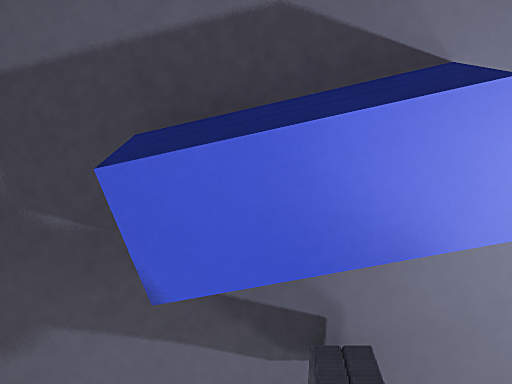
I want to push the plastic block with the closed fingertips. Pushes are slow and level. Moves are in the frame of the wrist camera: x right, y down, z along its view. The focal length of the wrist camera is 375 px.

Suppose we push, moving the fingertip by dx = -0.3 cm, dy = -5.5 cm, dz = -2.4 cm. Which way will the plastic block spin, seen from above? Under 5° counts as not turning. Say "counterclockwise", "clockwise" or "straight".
counterclockwise

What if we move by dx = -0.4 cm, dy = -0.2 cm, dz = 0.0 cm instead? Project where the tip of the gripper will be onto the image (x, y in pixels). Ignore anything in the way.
[325, 359]

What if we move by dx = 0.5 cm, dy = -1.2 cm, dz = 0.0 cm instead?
[358, 322]

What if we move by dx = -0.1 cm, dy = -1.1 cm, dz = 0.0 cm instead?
[337, 327]
